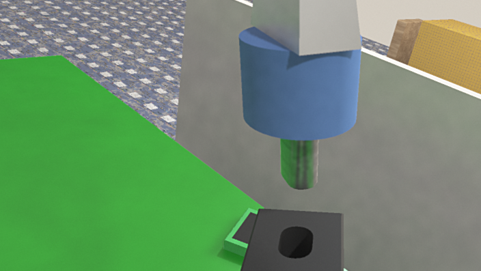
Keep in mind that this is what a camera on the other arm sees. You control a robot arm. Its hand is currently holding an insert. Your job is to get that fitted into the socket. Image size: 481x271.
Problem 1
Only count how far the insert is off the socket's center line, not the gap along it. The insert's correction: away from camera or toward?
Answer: Toward the camera.

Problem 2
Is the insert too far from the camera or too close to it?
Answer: Too far from the camera, by 3 mm.

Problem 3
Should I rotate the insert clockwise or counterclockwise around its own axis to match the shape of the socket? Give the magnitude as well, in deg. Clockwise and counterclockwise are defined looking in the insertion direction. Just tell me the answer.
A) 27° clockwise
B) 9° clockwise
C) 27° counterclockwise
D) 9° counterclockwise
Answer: A

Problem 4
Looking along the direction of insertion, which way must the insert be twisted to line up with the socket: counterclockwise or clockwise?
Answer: clockwise

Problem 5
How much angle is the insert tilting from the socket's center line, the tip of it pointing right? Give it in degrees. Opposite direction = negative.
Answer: 0
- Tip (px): (298, 178)
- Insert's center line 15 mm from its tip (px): (299, 83)
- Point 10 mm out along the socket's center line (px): (296, 187)
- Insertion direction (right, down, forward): [0.00, 0.89, 0.45]
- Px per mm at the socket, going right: 6.4
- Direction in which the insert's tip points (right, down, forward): [0.00, 0.89, 0.45]
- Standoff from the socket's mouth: 10 mm
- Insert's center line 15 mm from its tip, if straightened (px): (299, 83)
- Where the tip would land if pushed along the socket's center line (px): (298, 231)
